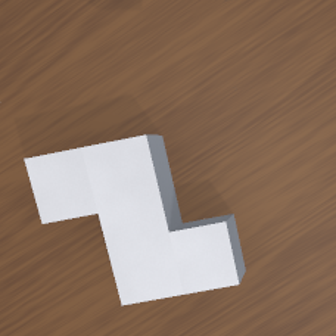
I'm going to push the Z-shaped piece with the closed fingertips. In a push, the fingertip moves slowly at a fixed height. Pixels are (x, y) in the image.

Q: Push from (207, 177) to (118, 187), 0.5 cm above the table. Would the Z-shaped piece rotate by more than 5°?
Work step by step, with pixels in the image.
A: In the image, it goes mostly left.
The center of mass is at (142, 218). Projected to the push's height, it's at (148, 216).
The push's line passes above the center of mass.
Pushing left, above the center of mass, turns it counterclockwise.
Answer: Yes
